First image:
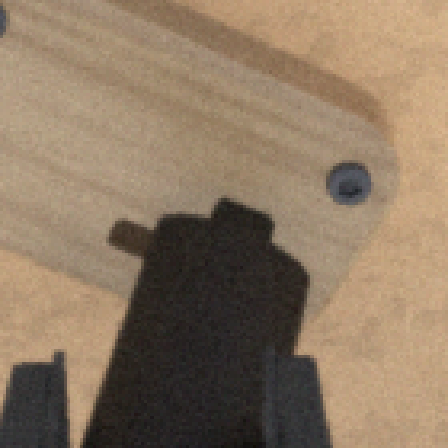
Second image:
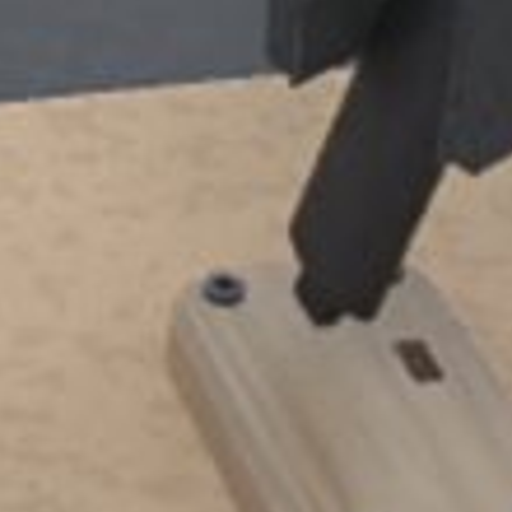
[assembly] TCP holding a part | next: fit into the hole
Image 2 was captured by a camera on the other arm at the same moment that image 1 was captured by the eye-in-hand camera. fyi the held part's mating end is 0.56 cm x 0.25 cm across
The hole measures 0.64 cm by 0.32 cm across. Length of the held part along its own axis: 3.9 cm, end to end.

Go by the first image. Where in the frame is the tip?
[244, 214]

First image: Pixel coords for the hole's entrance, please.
[142, 242]

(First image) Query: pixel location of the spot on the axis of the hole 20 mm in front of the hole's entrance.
[136, 388]

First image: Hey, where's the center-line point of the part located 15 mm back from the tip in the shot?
[210, 333]

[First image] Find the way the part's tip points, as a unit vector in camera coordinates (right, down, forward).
[0.19, -0.49, 0.85]

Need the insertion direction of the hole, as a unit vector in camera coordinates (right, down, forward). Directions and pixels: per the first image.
[-0.01, -0.41, 0.91]

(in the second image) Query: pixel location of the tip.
[313, 310]

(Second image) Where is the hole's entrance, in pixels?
[418, 360]

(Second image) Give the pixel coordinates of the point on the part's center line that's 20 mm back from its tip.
[389, 141]

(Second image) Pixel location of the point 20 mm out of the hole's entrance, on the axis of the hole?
[451, 177]

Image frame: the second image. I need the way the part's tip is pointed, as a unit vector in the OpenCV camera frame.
[-0.22, 0.68, 0.70]

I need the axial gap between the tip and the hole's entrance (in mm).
2.8

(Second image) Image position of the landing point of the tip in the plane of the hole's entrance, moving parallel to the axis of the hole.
[309, 334]

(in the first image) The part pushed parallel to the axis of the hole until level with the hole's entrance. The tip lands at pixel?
[243, 196]

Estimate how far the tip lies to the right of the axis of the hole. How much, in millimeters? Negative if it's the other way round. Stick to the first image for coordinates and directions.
9.0

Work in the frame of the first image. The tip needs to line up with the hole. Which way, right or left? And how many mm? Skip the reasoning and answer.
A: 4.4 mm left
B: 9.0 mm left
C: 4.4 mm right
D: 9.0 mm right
B

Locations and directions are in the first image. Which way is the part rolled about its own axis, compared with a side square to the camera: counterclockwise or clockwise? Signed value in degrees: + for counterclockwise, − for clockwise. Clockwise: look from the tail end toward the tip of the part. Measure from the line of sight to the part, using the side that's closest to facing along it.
-8

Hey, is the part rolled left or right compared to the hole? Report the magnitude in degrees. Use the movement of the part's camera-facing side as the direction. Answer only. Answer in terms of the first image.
7° left

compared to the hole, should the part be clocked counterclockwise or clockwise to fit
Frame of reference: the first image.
clockwise

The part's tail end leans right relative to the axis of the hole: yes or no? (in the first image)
No

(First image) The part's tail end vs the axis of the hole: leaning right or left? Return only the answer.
Left

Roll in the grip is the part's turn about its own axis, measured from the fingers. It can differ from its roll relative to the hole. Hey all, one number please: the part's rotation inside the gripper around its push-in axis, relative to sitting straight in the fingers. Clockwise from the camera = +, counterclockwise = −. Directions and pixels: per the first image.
21°

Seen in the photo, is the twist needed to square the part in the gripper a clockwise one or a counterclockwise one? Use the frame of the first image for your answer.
It's a counterclockwise twist.

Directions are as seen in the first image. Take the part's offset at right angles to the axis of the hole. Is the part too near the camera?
Yes

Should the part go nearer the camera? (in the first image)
No

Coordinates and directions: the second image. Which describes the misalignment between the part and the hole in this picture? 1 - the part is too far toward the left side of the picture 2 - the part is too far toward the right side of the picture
1

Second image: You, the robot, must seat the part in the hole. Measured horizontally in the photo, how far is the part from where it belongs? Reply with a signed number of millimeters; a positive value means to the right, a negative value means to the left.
-10.2 mm
